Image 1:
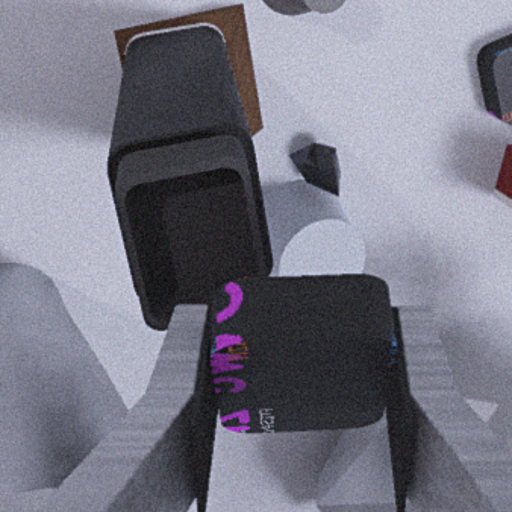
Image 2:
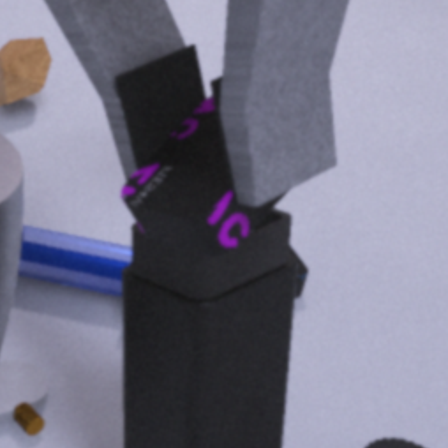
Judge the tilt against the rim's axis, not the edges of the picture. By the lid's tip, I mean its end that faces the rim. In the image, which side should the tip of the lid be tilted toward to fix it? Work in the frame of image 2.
Left
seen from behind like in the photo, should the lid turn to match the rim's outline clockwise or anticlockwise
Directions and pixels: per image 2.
anticlockwise
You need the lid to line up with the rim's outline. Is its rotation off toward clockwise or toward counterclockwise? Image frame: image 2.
It's off toward clockwise.
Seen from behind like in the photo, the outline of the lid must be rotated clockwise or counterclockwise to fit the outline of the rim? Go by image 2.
counterclockwise
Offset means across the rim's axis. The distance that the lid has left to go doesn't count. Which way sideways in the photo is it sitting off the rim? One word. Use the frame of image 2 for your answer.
right
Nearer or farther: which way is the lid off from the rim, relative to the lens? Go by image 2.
Nearer
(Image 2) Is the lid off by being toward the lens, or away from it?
Toward the lens, 21.1 mm.
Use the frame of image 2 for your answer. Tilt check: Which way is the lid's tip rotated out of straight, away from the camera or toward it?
The tip is rotated 17° away from the camera.
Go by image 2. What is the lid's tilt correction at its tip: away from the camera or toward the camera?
The tip needs 17° toward the camera.
